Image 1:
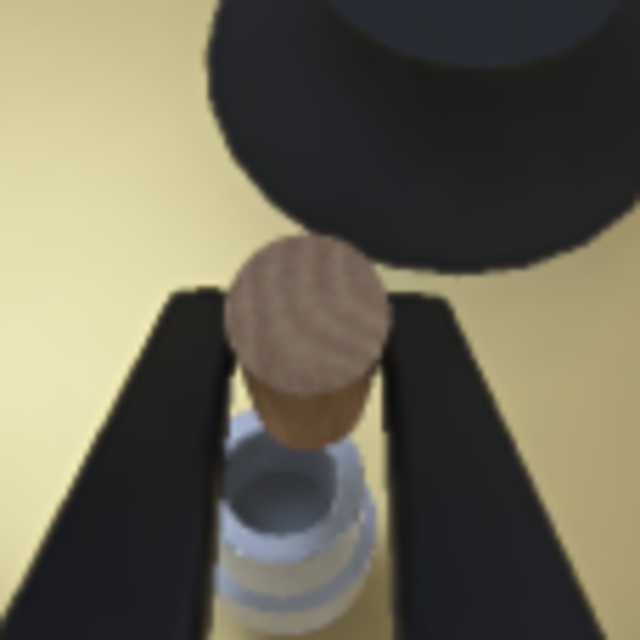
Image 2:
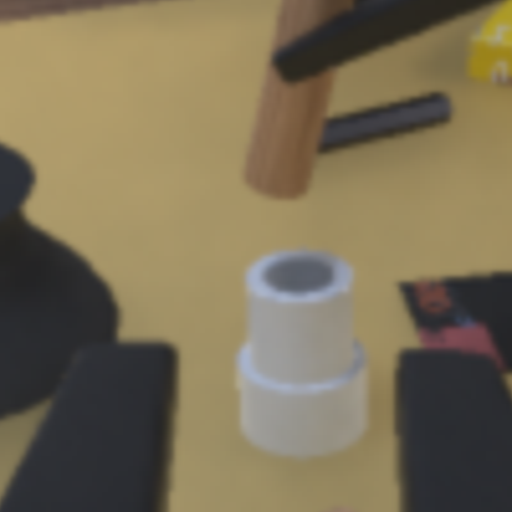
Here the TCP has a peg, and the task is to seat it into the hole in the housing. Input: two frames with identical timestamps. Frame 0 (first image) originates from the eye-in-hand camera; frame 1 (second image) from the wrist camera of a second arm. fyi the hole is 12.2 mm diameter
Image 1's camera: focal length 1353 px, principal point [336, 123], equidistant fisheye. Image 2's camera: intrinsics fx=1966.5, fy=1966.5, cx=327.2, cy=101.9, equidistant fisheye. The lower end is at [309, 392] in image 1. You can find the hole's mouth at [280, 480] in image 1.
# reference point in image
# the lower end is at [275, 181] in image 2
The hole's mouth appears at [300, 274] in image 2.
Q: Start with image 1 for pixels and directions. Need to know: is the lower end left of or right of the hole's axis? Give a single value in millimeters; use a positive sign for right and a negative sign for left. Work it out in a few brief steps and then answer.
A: Lower end at [309, 392], hole at [280, 480]
Gap along the axis ≈ 15.6 mm
Pushed straight in, it lands at [308, 444]
Its miss has a component of 28.2 px right
Scale that way ≈ 9.53 px/mm
Offset = 28.2 / 9.53 = 3.0 mm
So: 3.0
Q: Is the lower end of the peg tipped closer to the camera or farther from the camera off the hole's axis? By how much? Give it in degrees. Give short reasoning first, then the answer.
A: If it were straight, the peg would be seen about 21° from end-on
It's seen about 8° from end-on
Its back end leans 21 - 8 = 13° closer to the camera, so its lower end points farther from the camera
So: 13 deg farther
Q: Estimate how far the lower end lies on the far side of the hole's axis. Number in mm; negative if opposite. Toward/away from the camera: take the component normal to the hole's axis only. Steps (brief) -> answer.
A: Image 1: lower end at [309, 392], hole at [280, 480]
Image 2: lower end at [275, 181], hole at [300, 274]
Let g be the gap along the axis, d the offset away from image 1's camera, and s the offset to the right in image 1
s ≈ 3.0 mm
In image 1 it looks 8.3 mm out along the axis: 0.3 g + 0.95 d - 0.03 s = 8.3
In image 2 it looks 15.2 mm out along the axis: 0.87 g + 0.06 d + 0.49 s = 15.2
Solving: g = 15.5 mm, d = 3.9 mm
So: 3.9
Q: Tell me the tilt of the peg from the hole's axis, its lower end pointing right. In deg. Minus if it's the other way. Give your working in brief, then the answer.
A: Lower end at [309, 392]
30 mm back along its center line: [307, 337]
If it were straight, that would be at [312, 249]
The difference has a component of 5.5 px left
At about 13.45 px/mm, that's 5.5 / 13.45 = 0.4 mm
Its back end leans asin(0.4 / 30) = 1° that way, so its lower end points right
So: 1
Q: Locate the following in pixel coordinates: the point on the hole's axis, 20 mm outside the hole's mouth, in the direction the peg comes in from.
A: [277, 416]
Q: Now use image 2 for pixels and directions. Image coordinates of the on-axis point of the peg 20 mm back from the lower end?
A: [300, 74]
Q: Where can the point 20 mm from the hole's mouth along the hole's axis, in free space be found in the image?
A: [297, 166]
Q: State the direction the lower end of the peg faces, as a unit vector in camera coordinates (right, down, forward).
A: [-0.21, 0.87, 0.44]
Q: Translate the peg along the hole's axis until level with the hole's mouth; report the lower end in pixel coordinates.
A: [278, 264]
